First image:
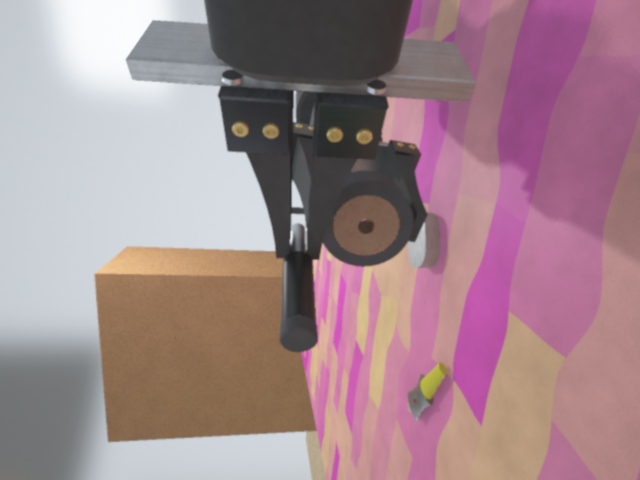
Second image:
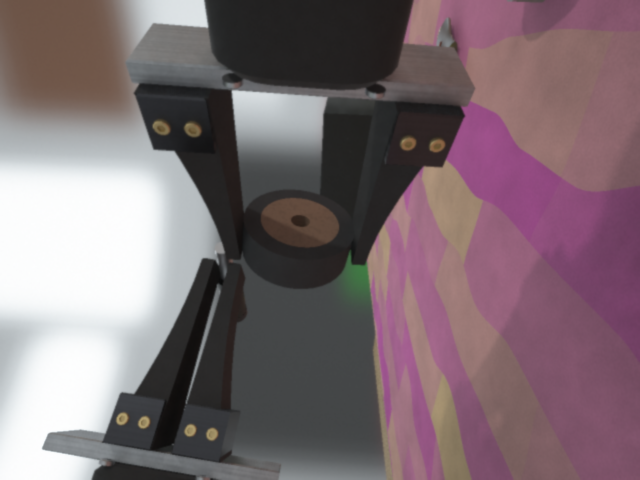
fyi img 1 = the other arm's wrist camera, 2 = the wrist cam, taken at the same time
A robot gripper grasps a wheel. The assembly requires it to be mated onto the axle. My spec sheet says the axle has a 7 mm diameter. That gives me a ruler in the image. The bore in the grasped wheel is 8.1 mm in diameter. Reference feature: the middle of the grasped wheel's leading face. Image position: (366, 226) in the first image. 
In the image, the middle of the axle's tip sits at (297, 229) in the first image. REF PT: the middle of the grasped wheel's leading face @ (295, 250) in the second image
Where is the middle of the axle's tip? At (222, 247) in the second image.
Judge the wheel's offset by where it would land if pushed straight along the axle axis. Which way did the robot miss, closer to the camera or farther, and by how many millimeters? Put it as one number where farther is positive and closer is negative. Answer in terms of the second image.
-9.3 mm
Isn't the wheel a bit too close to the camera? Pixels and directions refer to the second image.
Yes
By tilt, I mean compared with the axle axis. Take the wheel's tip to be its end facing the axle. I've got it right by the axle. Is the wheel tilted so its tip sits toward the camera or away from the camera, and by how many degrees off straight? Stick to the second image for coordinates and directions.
Tip toward the camera, 9°
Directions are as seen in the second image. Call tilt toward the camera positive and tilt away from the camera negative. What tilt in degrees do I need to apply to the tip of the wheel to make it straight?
-9°
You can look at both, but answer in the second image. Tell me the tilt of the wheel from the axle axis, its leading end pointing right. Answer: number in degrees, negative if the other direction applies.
-7
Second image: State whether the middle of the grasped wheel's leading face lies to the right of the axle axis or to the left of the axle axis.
right
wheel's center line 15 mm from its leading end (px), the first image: (363, 214)
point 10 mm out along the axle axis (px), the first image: (297, 217)
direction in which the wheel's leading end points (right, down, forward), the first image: [0.00, 0.45, -0.90]
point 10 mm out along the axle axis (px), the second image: (219, 233)
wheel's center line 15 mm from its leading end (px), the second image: (299, 224)
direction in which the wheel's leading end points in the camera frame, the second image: [-0.17, 0.75, 0.64]
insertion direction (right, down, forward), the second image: [-0.08, 0.63, 0.77]
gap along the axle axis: 4.8 mm
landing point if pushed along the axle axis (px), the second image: (295, 257)
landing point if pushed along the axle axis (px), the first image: (367, 232)
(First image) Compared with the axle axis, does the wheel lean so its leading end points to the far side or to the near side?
near side
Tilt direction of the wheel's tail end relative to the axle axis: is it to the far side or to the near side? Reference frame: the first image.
far side
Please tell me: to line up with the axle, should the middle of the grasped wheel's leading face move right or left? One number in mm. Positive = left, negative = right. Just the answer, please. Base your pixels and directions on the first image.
+33.0
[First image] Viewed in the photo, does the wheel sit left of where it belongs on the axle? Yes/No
No
